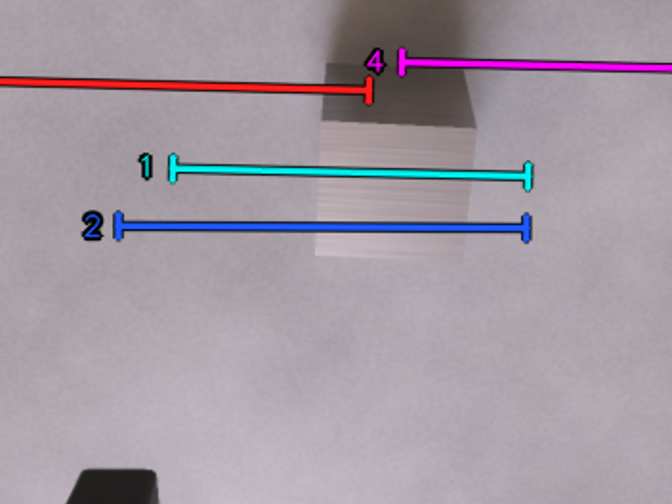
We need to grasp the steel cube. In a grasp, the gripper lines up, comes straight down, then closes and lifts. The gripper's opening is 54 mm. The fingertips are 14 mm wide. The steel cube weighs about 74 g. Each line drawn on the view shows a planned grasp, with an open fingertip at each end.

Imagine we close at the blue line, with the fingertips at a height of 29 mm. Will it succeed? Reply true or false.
false
